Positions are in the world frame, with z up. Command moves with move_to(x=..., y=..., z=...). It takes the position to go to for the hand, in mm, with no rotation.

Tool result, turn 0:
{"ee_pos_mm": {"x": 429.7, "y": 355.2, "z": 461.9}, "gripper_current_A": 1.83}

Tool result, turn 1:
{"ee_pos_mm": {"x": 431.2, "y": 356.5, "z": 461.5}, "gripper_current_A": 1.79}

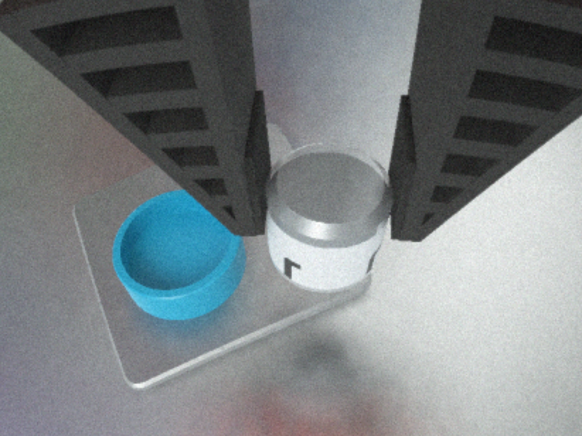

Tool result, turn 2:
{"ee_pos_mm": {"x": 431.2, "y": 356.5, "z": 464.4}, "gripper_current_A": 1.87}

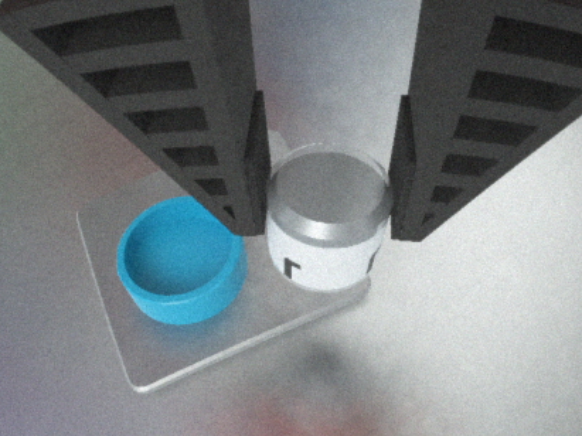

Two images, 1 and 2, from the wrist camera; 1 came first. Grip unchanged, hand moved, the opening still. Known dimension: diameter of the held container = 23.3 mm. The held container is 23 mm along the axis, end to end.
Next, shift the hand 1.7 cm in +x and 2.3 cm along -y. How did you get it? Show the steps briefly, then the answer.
Now at {"x": 431.2, "y": 356.5, "z": 464.4}
Move by {"x": 17.0, "y": -23.0, "z": 0.0}
x: 431.2 + 17.0 = 448.2
y: 356.5 - 23.0 = 333.5
z: 464.4 + 0.0 = 464.4
Answer: move_to(x=448.2, y=333.5, z=464.4)

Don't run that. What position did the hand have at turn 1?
{"x": 431.2, "y": 356.5, "z": 461.5}
